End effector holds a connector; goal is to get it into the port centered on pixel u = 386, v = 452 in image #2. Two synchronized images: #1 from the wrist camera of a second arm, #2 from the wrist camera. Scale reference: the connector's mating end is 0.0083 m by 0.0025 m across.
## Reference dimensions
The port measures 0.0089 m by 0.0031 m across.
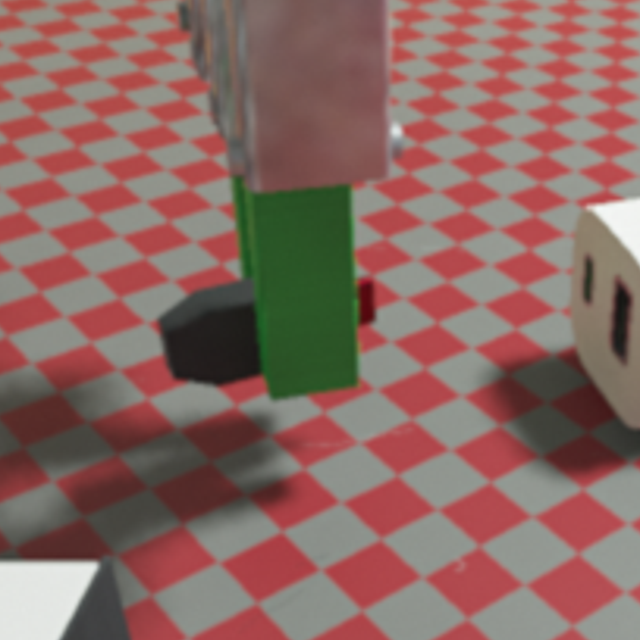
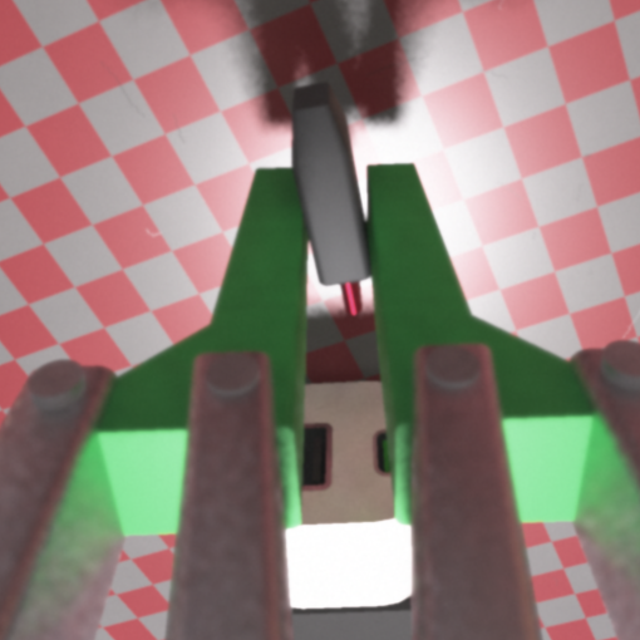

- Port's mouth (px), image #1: (588, 280)
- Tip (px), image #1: (372, 298)
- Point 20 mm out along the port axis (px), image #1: (475, 300)
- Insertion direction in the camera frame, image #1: [0.91, -0.19, 0.38]
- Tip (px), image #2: (353, 297)
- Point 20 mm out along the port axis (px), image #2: (379, 364)
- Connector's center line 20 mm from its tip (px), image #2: (327, 175)
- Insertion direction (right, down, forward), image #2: [0.09, 0.88, 0.46]
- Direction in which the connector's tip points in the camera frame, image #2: [0.18, 0.88, 0.44]
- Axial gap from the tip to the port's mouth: 37.7 mm
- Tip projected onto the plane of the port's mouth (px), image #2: (369, 479)
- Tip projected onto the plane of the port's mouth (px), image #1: (598, 260)

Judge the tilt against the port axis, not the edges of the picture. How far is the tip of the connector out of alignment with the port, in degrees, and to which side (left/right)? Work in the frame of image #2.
5.6 degrees, right

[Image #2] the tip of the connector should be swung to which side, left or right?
left

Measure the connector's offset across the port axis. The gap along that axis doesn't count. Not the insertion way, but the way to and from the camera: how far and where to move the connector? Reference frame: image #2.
5.6 mm farther from the camera

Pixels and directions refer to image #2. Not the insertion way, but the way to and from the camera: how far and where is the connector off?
5.6 mm too close to the camera

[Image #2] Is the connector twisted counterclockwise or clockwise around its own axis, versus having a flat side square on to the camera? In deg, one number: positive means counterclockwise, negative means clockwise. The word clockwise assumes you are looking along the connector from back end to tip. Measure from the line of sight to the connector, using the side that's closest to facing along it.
-4.9

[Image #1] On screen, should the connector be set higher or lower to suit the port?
lower

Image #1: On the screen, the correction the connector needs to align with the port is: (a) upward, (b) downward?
(b) downward

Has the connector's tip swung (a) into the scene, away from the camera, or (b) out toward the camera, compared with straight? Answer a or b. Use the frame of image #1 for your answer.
a
